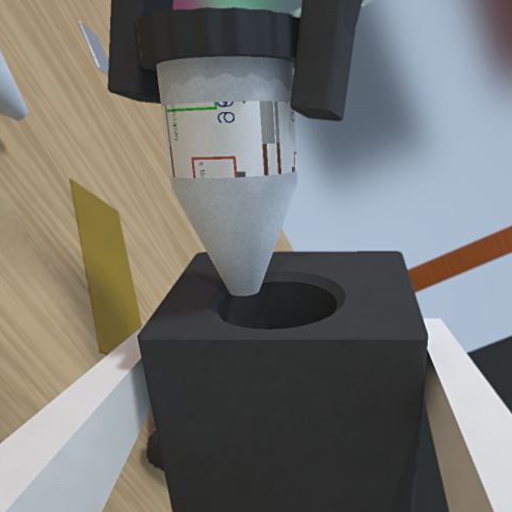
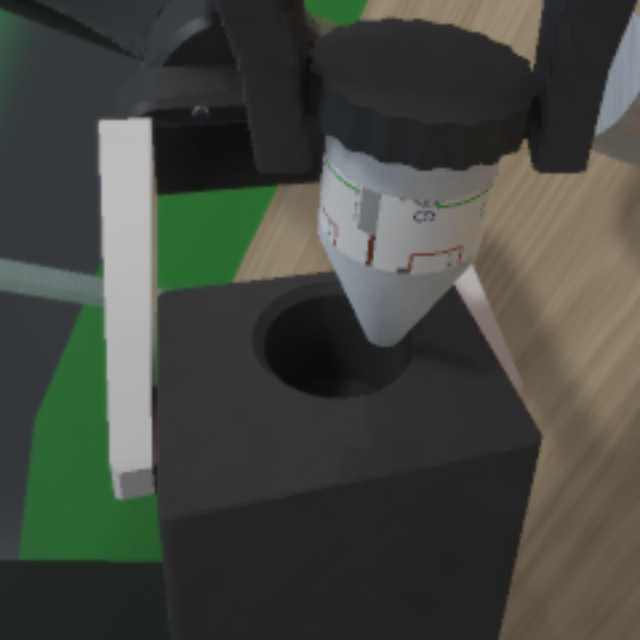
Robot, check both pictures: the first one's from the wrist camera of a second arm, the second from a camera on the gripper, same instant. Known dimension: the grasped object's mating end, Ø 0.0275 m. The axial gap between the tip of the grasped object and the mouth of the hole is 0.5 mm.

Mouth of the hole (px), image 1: (277, 296)
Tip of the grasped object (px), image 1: (244, 291)
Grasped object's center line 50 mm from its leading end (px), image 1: (225, 58)
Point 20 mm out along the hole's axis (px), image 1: (272, 212)
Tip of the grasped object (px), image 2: (383, 332)
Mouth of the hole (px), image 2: (339, 333)
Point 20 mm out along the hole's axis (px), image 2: (343, 243)
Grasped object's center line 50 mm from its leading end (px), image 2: (419, 99)
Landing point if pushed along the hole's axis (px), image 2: (383, 334)
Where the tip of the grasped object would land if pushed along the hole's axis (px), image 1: (244, 293)
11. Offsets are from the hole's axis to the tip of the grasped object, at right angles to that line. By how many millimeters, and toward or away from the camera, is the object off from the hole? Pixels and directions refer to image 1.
3 mm away from the camera.
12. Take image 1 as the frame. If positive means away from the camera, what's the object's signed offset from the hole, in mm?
+3 mm
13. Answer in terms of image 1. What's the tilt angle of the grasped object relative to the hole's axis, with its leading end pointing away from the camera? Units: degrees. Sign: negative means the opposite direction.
-7
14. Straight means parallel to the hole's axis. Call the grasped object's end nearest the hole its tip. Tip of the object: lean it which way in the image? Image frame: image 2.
Right
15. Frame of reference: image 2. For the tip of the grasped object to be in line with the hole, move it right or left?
Left
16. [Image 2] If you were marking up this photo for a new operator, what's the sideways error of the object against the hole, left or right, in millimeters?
Right, 8 mm
